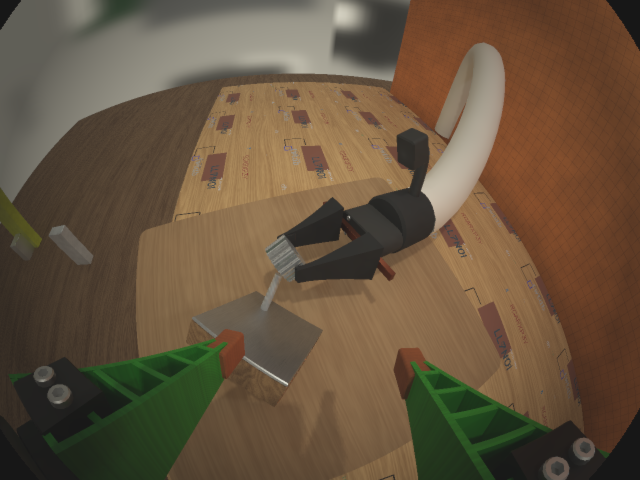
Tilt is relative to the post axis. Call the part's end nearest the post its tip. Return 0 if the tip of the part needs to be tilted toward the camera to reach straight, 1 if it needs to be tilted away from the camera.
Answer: 1

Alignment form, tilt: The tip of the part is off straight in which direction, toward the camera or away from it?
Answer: The tip is off straight by 5° toward the camera.

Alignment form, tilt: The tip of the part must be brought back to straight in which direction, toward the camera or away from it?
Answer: The tip must be brought back 5° away from the camera.

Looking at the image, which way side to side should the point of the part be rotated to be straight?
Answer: Right

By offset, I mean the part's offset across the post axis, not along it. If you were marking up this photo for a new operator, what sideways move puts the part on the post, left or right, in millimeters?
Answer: Right, 4.5 mm

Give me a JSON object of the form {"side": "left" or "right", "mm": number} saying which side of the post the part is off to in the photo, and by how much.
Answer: {"side": "left", "mm": 4.5}

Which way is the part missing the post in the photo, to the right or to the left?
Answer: It's missing it to the left.
